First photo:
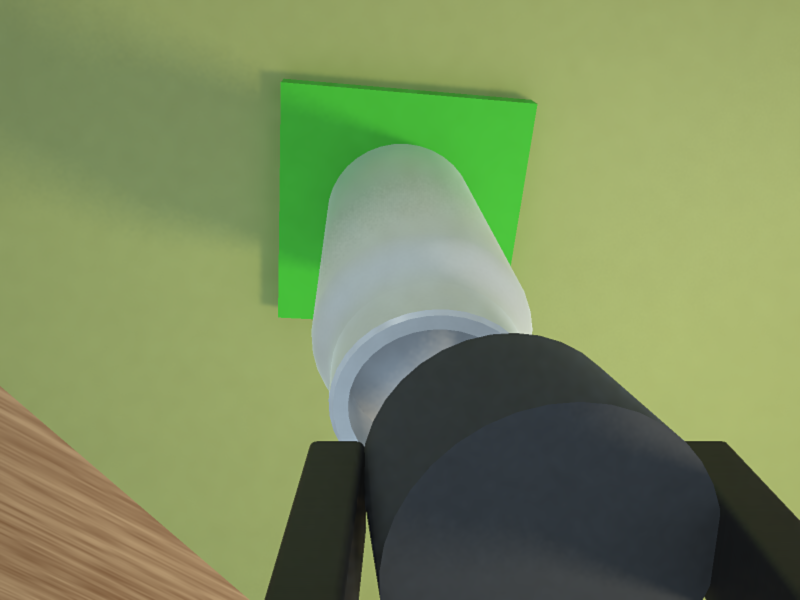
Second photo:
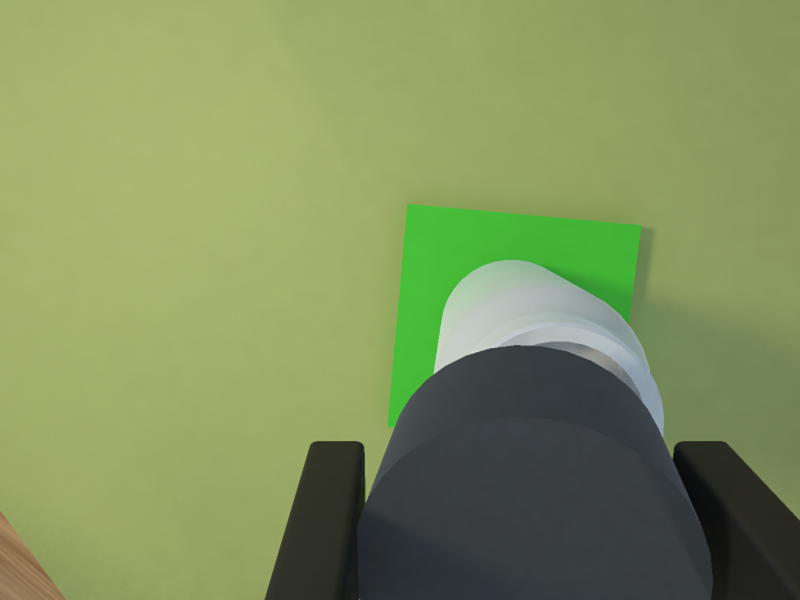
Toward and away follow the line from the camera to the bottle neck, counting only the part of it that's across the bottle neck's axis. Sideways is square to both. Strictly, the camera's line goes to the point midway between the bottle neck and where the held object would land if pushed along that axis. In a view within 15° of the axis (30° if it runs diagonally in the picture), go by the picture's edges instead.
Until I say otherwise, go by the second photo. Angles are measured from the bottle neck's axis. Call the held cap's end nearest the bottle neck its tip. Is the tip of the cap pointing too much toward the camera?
Yes
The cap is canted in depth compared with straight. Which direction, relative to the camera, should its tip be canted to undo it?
Away from the camera
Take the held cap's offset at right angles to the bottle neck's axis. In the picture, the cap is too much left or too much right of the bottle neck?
Too much left
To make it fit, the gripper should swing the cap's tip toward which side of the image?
Left
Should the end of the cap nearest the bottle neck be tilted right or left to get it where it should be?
left
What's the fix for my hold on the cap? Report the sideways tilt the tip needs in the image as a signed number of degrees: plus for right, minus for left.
-8°
